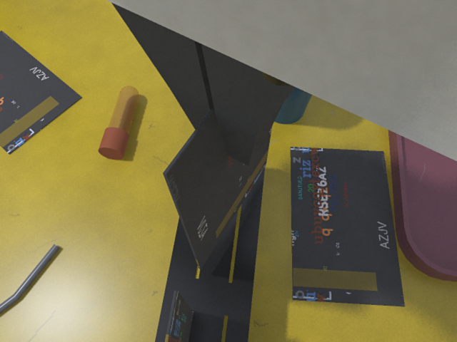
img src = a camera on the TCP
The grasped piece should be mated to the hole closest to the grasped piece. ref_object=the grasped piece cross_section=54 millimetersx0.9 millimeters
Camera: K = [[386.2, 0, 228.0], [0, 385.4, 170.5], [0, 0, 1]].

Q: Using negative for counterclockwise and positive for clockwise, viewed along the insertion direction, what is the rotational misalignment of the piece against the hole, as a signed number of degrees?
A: +24°

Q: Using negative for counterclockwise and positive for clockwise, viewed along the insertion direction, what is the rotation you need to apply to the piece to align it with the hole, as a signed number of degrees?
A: -24°

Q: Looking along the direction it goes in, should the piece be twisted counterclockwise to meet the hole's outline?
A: Yes.

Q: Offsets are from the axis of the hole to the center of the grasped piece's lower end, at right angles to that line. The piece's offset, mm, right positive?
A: -2 mm

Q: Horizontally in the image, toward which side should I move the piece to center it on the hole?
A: The right.
